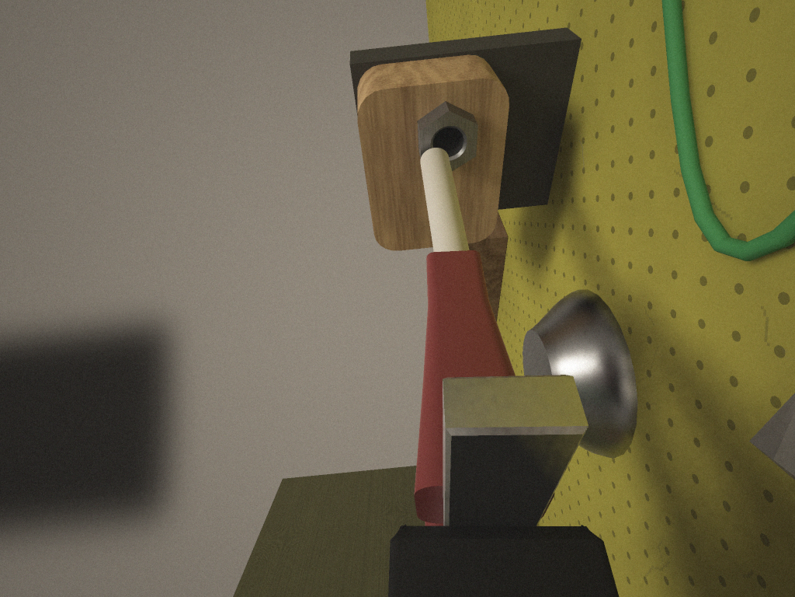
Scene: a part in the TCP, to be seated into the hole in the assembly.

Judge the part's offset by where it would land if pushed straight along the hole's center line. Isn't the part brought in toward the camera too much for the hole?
No

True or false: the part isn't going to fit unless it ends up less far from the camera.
True

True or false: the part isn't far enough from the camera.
False

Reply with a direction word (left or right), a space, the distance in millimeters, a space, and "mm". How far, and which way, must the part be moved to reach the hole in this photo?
right 7.0 mm

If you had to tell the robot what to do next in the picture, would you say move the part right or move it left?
I'd say move it right.

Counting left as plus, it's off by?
7.0 mm

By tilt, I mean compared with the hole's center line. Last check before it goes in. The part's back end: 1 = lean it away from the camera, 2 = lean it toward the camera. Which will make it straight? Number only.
2

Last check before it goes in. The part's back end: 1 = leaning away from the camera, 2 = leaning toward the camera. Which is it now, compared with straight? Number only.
1

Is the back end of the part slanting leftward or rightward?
It slants leftward.

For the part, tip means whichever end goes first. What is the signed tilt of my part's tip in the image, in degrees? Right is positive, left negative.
3°

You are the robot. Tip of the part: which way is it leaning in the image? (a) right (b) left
a
